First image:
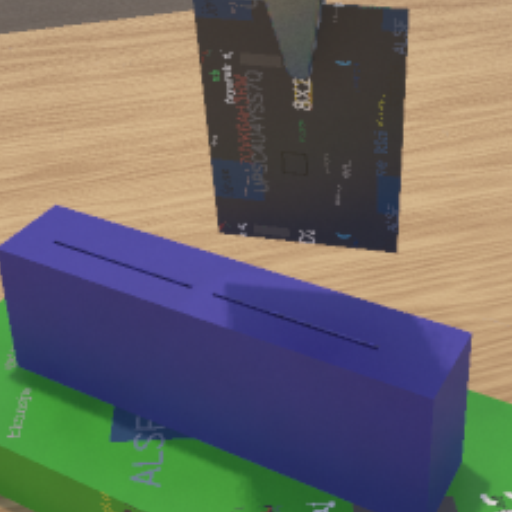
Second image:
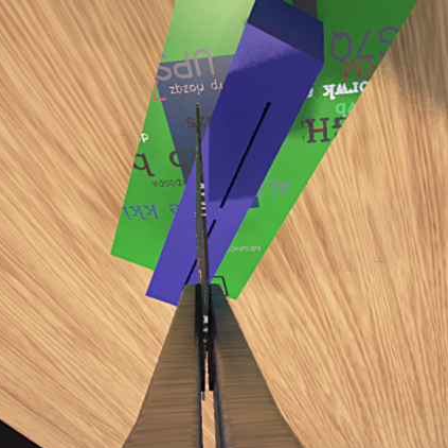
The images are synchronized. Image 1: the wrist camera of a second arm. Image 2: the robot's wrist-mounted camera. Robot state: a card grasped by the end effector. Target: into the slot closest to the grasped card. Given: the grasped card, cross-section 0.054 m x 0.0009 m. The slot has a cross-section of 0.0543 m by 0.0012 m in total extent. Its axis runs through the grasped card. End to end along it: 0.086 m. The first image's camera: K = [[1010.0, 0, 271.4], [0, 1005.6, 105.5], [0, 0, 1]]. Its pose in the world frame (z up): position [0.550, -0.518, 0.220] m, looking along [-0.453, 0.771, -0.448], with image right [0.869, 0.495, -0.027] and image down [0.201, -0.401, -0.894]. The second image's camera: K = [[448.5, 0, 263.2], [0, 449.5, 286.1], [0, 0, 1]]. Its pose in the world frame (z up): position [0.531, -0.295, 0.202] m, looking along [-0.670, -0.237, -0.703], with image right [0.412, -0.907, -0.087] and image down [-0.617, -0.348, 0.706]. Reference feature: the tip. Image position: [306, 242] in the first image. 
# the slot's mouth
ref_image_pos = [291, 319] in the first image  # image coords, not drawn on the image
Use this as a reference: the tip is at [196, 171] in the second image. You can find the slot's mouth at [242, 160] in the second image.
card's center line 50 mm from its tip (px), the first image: [302, 114]
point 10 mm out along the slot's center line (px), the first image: [291, 292]
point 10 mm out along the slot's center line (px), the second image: [239, 172]
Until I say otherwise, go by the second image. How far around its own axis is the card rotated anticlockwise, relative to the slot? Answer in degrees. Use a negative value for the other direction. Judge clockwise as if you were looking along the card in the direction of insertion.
18
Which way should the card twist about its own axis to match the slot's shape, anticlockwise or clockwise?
clockwise
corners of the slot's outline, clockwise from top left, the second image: [266, 104], [269, 105], [222, 206], [220, 205]
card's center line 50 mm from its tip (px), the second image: [200, 254]
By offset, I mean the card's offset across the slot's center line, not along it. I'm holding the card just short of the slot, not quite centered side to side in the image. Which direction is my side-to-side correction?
Rightward.
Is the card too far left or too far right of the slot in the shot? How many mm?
Left, 16.4 mm
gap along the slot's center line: 16.4 mm
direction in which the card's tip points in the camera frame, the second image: [-0.13, -0.70, 0.70]
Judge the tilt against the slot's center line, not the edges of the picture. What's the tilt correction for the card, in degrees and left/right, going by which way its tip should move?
12° right
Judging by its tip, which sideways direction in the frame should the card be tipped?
Right
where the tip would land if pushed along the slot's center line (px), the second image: [204, 150]
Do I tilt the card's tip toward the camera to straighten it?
Yes.
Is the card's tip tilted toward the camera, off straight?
No.
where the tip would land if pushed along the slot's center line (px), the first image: [307, 286]
